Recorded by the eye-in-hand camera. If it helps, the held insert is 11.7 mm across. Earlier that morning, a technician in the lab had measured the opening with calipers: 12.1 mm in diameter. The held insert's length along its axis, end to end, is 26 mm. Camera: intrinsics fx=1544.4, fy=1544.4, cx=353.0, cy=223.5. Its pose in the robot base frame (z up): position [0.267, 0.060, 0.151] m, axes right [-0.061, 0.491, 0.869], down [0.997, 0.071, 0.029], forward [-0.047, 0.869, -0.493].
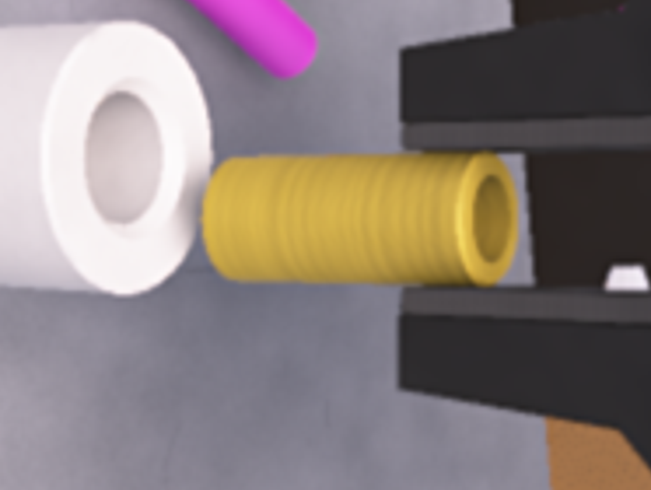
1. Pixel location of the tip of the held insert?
[239, 219]
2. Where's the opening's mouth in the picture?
[135, 158]
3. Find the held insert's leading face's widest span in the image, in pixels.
123 px
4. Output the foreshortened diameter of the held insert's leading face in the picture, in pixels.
71 px
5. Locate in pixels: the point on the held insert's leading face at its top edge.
[238, 157]
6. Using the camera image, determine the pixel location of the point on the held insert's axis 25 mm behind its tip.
[476, 219]
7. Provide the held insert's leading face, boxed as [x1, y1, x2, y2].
[202, 157, 273, 280]
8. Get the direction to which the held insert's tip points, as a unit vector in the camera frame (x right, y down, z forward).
[-0.86, 0.00, 0.51]
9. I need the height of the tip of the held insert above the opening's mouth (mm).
4.3 mm
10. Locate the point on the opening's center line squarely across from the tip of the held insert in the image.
[174, 158]
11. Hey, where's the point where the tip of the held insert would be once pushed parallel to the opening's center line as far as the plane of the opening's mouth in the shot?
[202, 217]
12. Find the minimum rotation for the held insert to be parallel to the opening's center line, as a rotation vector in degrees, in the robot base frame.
[-2, 1, 0]
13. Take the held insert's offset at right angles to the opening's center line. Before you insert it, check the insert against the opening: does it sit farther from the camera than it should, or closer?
Farther
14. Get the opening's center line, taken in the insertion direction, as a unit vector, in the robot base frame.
[0.00, 0.00, -1.00]
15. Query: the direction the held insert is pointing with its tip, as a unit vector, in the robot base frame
[0.03, 0.03, -1.00]
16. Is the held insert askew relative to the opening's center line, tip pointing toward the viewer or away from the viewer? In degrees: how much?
away, 1 degree
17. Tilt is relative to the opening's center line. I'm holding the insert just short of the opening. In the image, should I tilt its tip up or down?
Up
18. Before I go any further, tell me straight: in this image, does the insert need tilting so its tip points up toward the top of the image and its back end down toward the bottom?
Yes
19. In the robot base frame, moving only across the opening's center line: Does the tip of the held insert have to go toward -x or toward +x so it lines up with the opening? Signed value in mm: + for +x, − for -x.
-4.6
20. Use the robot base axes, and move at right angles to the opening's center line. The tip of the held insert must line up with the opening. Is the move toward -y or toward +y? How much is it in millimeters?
-y, 10.9 mm
